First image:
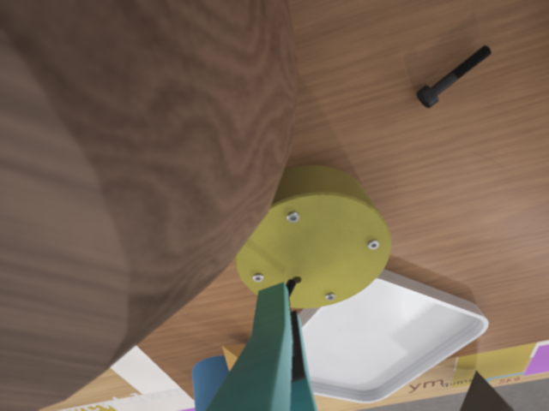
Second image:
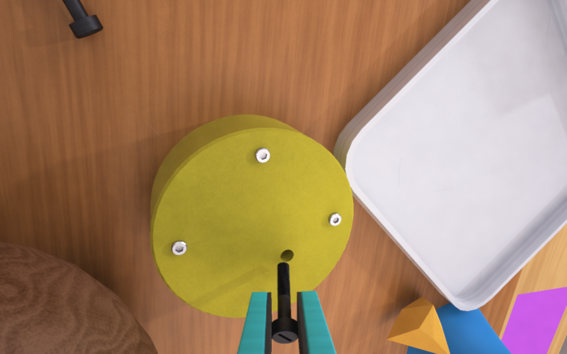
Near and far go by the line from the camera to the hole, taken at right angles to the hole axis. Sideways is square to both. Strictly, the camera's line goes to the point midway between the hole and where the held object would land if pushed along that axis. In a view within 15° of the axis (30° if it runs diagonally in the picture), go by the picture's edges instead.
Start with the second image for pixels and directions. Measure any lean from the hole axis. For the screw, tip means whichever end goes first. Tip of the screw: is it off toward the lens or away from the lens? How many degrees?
Toward the lens, 10°
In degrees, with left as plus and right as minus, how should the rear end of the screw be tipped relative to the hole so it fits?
-24°
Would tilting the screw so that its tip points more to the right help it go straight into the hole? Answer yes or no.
no
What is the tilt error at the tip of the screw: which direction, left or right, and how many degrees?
Right, 24°
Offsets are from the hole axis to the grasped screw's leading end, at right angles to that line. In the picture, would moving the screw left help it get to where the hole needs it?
No
